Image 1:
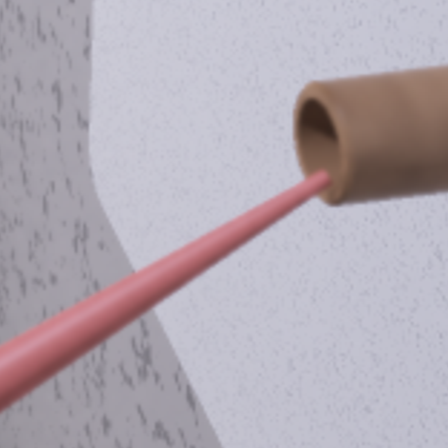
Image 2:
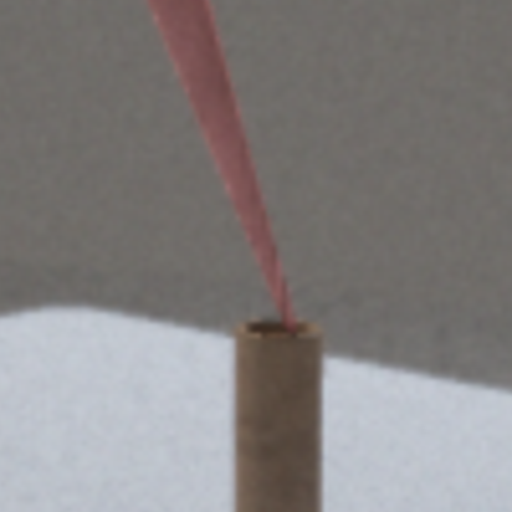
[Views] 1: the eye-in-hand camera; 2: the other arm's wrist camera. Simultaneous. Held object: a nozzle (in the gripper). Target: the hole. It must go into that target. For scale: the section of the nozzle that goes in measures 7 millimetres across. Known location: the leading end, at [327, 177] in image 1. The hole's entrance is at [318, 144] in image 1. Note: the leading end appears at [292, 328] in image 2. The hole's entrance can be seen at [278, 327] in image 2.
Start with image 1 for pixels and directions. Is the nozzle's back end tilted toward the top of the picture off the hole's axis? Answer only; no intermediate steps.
no
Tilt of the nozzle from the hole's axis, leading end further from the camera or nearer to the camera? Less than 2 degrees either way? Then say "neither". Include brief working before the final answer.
If it were straight, the nozzle would be seen about 67° from end-on
It's seen about 84° from end-on
Its back end leans 84 - 67 = 17° further from the camera, so its leading end points nearer to the camera
Answer: nearer
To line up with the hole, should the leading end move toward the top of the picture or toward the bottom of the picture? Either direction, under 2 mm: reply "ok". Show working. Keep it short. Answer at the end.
Leading end at [327, 177], hole at [318, 144]
Gap along the axis ≈ 0.5 mm
Pushed straight in, it lands at [333, 176]
Its miss has a component of 33.8 px toward the bottom of the picture
Scale that way ≈ 11.85 px/mm
Offset = 33.8 / 11.85 = 2.9 mm
Answer: up
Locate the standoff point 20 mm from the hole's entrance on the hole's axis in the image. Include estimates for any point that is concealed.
[87, 172]
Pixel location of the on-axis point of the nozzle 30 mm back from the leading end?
[27, 361]
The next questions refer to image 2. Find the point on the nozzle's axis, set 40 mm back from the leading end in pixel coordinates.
[190, 35]
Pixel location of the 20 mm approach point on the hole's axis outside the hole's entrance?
[279, 159]
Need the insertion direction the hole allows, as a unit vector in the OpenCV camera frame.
[-0.01, 0.97, 0.23]
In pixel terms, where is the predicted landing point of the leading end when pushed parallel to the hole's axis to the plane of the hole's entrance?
[292, 332]
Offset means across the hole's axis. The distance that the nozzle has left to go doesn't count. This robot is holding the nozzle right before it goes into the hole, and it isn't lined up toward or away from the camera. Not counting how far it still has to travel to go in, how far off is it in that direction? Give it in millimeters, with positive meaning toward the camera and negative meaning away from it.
+2.9 mm
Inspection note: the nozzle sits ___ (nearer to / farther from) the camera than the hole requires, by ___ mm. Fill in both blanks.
Nearer to, 2.9 mm
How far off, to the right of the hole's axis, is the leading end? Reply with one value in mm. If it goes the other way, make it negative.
1.6
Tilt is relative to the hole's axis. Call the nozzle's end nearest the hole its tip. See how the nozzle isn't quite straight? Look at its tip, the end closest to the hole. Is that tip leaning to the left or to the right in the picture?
Right
